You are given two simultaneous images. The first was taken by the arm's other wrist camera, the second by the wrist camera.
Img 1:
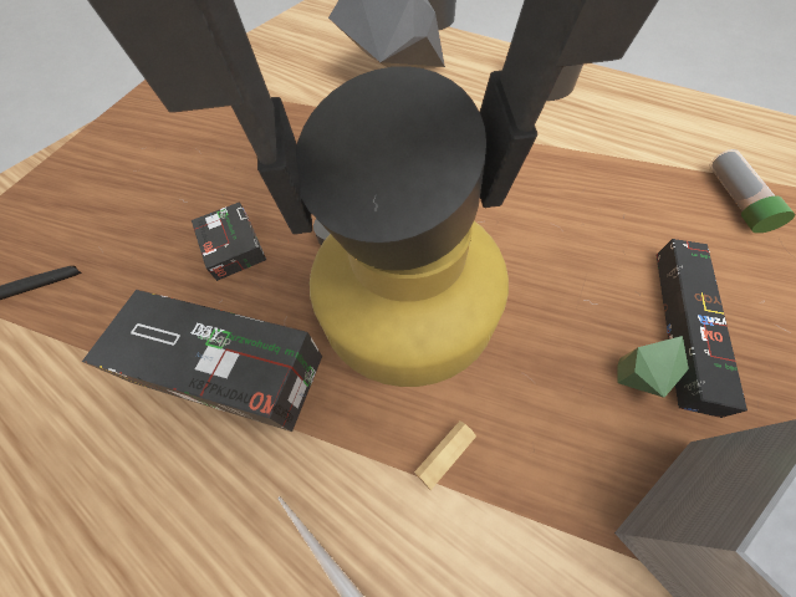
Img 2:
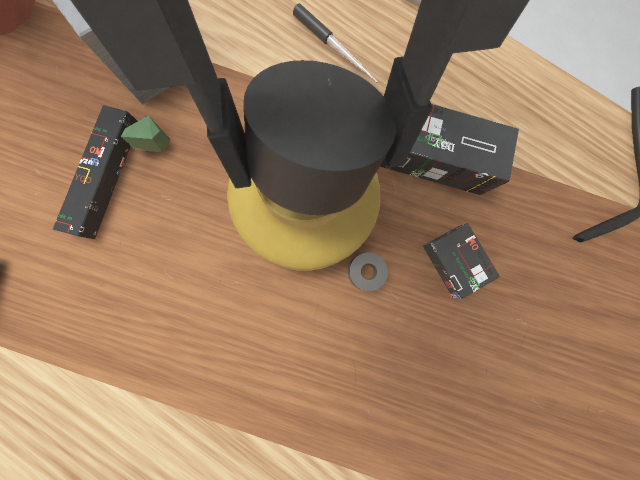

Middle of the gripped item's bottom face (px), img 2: [310, 161]
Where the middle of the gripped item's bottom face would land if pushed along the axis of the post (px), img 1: [401, 222]
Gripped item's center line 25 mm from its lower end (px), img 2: [321, 116]
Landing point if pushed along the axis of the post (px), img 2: [309, 173]
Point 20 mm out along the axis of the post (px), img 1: [406, 184]
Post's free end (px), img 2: [305, 171]
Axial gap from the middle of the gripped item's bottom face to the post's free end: 14 mm

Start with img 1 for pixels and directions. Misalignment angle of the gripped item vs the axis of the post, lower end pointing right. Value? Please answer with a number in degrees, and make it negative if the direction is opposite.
8

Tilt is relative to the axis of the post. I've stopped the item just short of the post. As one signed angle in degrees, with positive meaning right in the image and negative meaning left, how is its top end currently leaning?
-8°

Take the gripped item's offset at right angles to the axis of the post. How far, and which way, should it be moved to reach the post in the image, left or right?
2 mm right

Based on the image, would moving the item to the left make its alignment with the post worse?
Yes

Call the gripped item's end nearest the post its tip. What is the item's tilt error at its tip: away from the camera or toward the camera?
The tip is off by 18° away from the camera.
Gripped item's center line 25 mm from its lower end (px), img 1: [387, 156]
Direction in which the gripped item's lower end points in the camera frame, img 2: [-0.18, 0.44, 0.88]
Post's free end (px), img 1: [407, 223]
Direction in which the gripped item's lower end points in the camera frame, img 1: [0.18, 0.20, 0.96]
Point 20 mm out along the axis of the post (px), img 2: [305, 154]
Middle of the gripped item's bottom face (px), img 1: [400, 196]
